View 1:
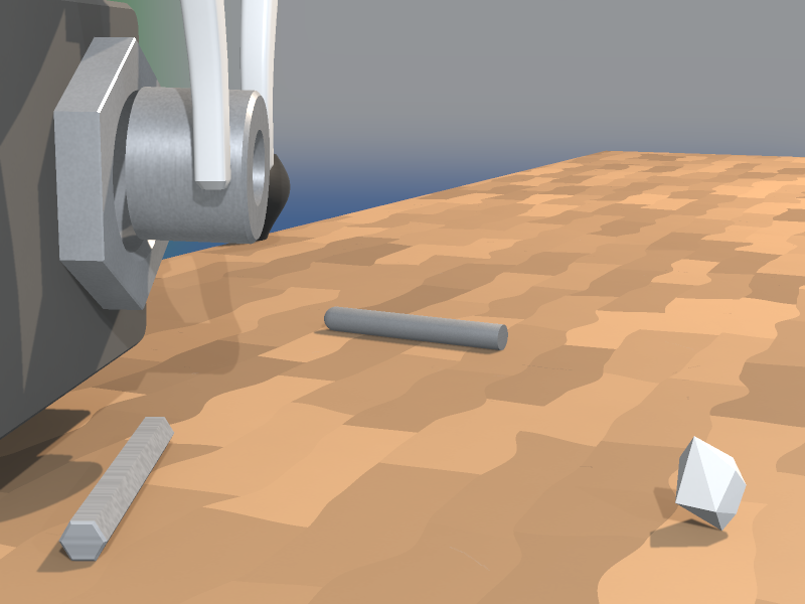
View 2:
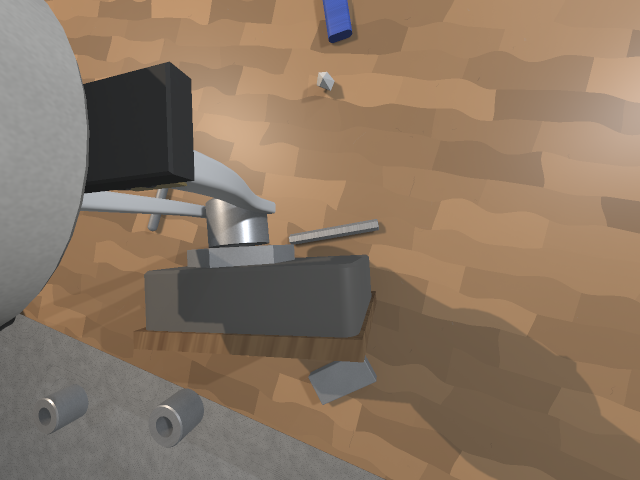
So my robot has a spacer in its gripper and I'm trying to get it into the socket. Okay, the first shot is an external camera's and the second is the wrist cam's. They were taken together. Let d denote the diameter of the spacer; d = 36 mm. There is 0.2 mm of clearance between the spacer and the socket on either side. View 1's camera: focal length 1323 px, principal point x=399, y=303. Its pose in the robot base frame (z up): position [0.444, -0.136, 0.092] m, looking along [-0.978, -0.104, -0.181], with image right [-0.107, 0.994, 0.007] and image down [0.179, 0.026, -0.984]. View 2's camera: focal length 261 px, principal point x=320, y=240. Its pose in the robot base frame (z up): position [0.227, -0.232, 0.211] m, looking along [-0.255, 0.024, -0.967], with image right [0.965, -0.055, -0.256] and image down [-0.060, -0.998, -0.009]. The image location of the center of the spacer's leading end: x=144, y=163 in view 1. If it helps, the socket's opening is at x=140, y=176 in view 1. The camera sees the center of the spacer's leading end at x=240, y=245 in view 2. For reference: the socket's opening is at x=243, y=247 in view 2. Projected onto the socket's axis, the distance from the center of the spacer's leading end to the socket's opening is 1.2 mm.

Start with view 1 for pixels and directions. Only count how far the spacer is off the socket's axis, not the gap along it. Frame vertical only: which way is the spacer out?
Toward the top
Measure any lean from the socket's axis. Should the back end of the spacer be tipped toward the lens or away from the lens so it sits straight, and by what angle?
Toward the lens, 3°
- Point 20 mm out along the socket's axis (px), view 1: x=222, y=177
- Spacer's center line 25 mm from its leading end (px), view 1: x=249, y=167
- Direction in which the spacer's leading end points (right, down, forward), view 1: [-1.00, -0.04, 0.05]
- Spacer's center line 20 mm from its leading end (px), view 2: x=237, y=213
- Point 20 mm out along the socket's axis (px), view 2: x=241, y=215
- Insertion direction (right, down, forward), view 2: [0.06, 1.00, -0.02]
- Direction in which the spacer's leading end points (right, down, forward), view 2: [0.10, 0.99, -0.06]
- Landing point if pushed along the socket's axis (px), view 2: x=240, y=247
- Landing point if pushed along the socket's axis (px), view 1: x=140, y=163
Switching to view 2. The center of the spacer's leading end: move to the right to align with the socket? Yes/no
Yes
